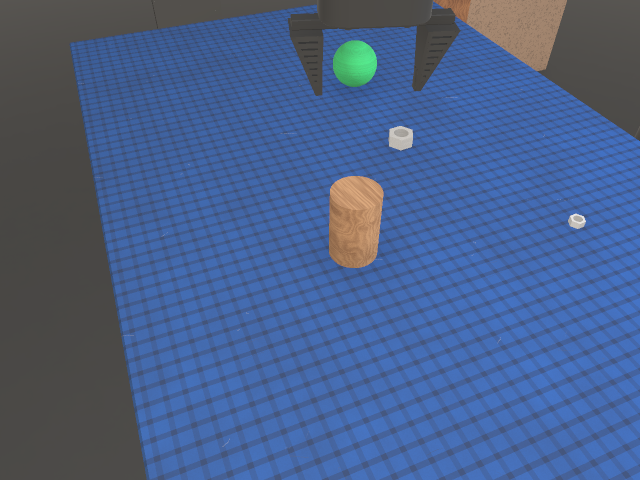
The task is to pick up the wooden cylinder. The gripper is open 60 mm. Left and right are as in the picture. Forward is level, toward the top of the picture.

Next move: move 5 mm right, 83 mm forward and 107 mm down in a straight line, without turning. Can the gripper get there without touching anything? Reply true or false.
true
